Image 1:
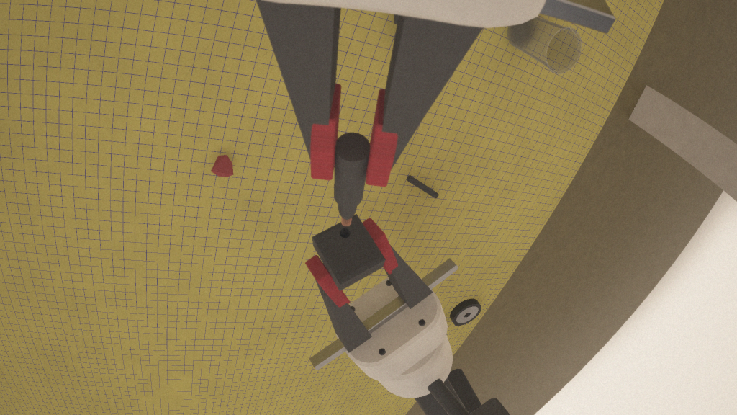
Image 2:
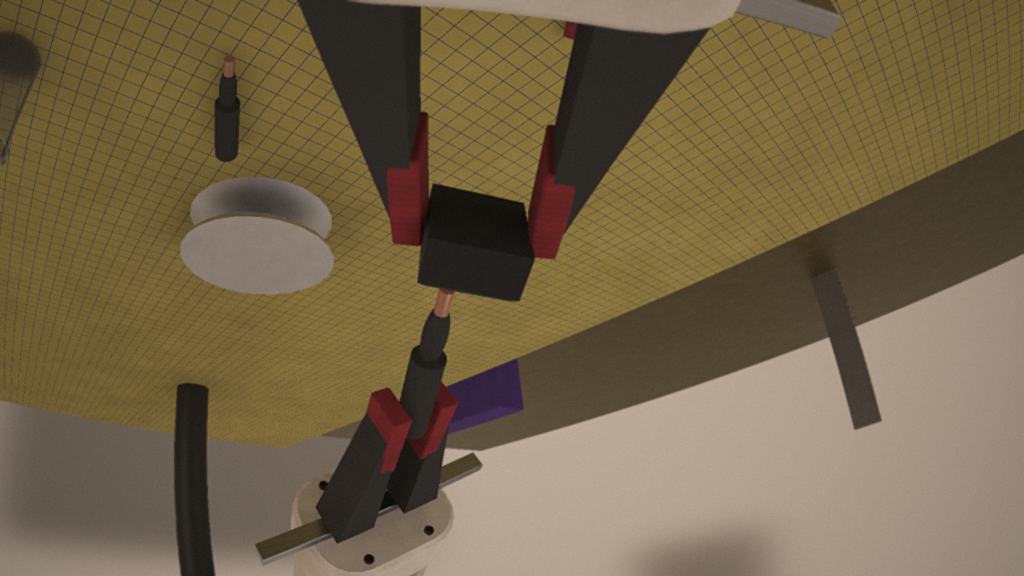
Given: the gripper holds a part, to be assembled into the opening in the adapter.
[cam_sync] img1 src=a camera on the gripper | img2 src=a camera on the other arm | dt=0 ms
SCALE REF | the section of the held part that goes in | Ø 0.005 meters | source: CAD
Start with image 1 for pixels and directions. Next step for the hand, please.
It's lined up and straight, so guide it straight in.
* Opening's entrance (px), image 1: [344, 233]
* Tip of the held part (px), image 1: [346, 221]
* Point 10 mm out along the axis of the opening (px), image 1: [345, 225]
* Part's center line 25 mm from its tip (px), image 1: [348, 199]
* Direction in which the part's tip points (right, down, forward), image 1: [-0.07, 0.43, 0.90]
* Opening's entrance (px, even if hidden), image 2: [459, 249]
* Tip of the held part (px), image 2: [447, 289]
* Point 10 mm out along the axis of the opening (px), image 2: [451, 276]
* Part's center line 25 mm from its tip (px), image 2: [431, 347]
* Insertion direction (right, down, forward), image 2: [0.28, -0.78, -0.56]
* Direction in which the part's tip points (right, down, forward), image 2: [0.28, -0.78, -0.56]
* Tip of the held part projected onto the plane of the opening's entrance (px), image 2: [458, 250]
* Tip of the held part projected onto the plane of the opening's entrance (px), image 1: [345, 233]
